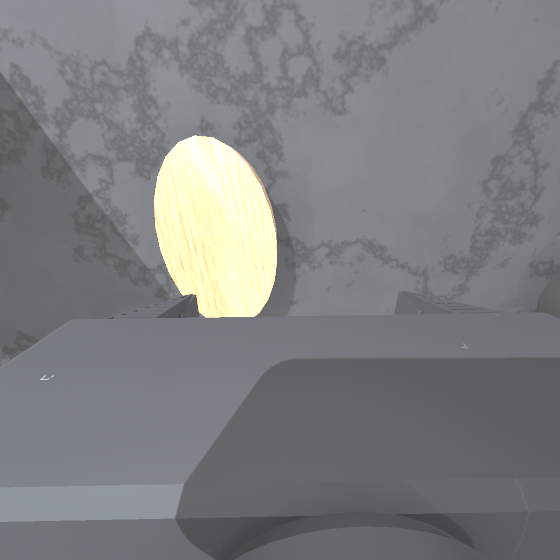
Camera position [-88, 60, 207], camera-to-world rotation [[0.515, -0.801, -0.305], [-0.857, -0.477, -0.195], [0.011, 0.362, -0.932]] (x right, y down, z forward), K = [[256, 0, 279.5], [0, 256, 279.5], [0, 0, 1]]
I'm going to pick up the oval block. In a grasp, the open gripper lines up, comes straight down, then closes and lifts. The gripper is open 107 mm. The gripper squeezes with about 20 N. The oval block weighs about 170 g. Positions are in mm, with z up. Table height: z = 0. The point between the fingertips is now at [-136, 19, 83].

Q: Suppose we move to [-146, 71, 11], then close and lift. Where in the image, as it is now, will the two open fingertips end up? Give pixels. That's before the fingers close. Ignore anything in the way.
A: [156, 241] and [295, 240]

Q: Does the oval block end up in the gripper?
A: Yes

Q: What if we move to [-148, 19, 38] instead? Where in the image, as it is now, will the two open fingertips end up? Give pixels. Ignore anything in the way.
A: [208, 289] and [357, 287]

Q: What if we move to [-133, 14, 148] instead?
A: [154, 405] and [505, 399]

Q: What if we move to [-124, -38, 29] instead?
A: [292, 294] and [432, 292]

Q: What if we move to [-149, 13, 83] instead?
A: [197, 328] and [388, 325]

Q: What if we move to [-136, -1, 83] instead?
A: [230, 321] and [423, 318]

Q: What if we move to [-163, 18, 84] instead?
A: [178, 344] and [366, 341]

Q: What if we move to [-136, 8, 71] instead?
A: [220, 304] and [401, 301]
